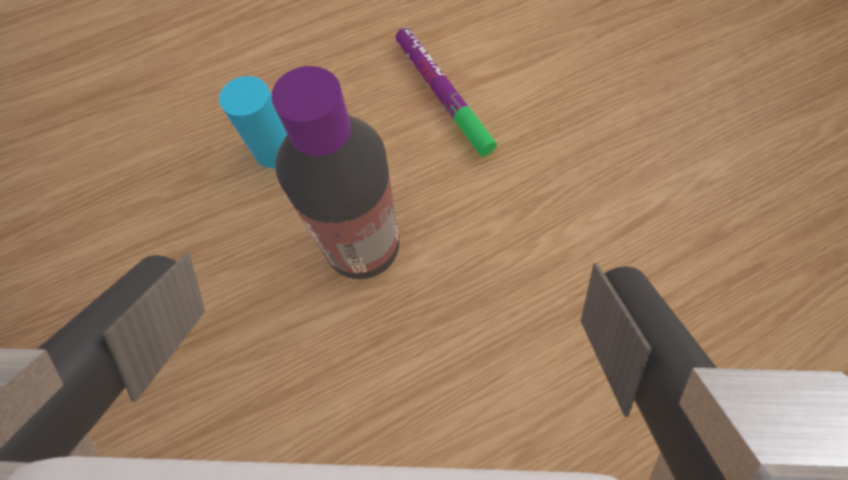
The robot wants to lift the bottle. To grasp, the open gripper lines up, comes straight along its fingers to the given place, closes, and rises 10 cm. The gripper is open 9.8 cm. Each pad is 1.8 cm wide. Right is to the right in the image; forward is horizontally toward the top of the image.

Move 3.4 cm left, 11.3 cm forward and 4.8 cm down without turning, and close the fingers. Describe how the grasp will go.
It's held firmly, and lifts cleanly.

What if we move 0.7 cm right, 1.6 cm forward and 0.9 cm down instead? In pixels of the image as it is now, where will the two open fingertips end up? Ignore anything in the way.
(248, 236) and (592, 244)
